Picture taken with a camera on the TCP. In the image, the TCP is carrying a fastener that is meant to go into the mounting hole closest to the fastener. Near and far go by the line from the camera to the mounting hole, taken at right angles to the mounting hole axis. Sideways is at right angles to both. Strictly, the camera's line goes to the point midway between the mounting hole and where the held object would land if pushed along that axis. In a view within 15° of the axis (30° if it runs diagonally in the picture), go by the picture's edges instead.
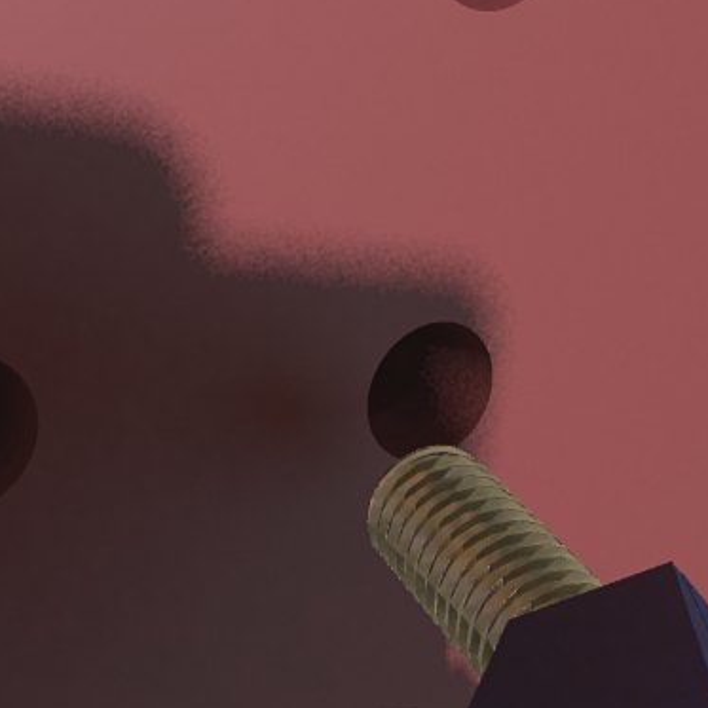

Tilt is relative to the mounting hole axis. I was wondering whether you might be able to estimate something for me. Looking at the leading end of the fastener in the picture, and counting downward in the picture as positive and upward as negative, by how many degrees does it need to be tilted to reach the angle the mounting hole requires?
+7°

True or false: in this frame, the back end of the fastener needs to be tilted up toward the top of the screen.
True

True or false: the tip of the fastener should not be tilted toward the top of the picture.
True

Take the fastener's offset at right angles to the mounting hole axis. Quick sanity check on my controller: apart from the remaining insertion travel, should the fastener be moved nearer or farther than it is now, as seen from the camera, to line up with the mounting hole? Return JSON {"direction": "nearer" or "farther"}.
{"direction": "farther"}

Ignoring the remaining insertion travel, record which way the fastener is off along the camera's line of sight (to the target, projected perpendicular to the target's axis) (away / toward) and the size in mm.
Toward, 1.5 mm

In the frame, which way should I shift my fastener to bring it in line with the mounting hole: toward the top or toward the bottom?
top

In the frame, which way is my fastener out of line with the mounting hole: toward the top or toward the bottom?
bottom

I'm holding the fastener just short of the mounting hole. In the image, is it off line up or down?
down

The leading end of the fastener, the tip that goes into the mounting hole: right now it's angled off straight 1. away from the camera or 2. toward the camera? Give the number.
1

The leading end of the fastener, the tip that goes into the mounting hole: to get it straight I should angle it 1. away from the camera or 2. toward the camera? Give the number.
2

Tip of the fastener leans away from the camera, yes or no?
Yes
